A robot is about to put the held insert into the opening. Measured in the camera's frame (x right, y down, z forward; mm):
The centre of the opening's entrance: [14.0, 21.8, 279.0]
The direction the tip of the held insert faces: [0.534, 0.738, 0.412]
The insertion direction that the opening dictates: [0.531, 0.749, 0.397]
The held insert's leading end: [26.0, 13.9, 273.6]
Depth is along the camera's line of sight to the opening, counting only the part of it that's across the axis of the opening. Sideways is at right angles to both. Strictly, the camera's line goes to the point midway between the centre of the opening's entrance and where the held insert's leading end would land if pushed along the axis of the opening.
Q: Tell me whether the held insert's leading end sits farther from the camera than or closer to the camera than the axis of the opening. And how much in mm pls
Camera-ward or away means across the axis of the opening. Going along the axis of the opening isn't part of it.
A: closer, 4.7 mm
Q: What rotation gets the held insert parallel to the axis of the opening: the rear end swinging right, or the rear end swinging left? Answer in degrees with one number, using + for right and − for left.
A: 0.5
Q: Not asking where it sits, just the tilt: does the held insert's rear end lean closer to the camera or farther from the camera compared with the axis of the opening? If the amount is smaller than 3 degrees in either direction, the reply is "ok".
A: ok
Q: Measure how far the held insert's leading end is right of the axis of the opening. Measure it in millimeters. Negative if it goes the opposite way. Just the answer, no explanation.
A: 14.4
